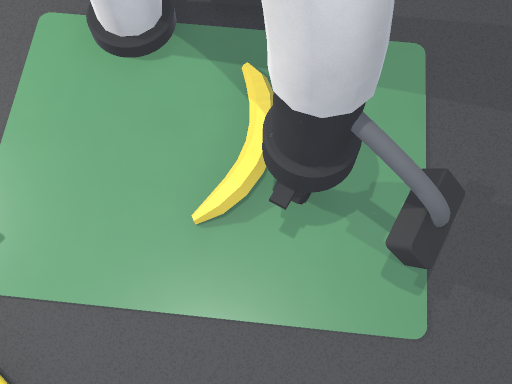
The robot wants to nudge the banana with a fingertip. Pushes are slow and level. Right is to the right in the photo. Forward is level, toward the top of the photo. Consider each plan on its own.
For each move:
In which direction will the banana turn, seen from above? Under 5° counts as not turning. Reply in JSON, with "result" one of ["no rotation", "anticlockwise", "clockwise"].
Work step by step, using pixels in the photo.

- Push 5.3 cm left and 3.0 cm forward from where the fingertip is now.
Center of mass: [250, 142]
Path: [302, 187] to [243, 157]
Looking along the push, its line passes 1.7 cm left of the center of mass.
Pushing on the left turns it clockwise.
Answer: {"result": "clockwise"}

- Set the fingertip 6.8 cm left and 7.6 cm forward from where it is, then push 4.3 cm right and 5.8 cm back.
Center of mass: [250, 142]
Path: [228, 114] to [274, 169]
Looking along the push, its line passes 0.1 cm left of the center of mass.
The fingertip meets that side 44° from head-on, so it slides along it, and the force ends up left of the center of mass.
That turns it clockwise.
Answer: {"result": "clockwise"}
